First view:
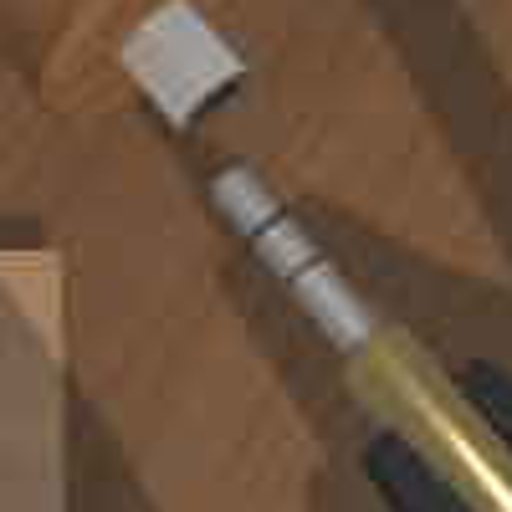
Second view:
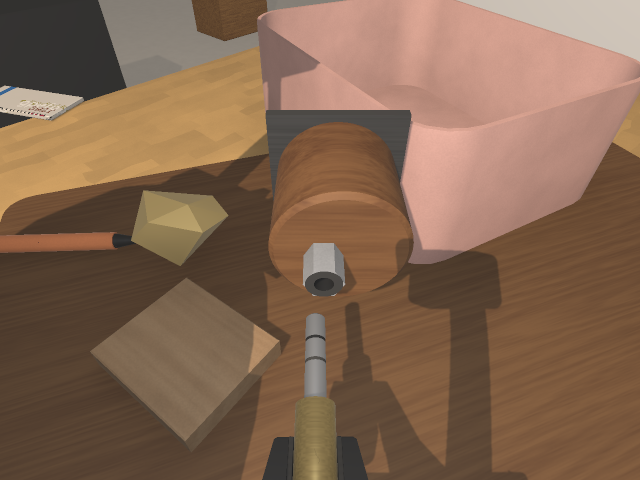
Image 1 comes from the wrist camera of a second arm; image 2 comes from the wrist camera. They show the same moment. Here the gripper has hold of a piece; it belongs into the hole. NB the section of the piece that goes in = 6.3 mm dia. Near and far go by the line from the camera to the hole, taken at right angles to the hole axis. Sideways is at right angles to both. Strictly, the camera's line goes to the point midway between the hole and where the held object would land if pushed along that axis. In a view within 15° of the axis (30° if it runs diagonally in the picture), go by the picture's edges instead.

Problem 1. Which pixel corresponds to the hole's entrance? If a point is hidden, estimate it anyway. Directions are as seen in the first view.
x=216, y=101
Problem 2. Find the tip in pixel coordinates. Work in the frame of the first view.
x=224, y=175
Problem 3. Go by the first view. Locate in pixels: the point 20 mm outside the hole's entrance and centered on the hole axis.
x=312, y=213
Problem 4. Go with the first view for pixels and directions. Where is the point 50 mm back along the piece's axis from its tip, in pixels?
x=475, y=475
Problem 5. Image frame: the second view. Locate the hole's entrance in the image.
x=324, y=284
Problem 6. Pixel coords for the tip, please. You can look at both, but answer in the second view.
x=315, y=317
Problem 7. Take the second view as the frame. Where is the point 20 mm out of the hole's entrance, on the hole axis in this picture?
x=324, y=336
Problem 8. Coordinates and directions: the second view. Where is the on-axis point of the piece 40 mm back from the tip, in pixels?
x=315, y=443
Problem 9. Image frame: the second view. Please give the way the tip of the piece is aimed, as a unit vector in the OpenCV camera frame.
[-0.01, -0.68, 0.73]
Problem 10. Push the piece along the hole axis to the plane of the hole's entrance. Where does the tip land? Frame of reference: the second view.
x=315, y=300
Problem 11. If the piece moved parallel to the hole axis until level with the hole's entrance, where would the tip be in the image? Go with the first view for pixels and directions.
x=192, y=136
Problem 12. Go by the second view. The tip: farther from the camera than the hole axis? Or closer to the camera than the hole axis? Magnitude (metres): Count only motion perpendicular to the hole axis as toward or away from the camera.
farther, 0.008 m
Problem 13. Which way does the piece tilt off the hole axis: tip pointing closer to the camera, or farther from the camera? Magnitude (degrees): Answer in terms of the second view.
0°
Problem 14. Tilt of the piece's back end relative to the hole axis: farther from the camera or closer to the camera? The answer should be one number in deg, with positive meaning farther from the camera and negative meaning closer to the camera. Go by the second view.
0
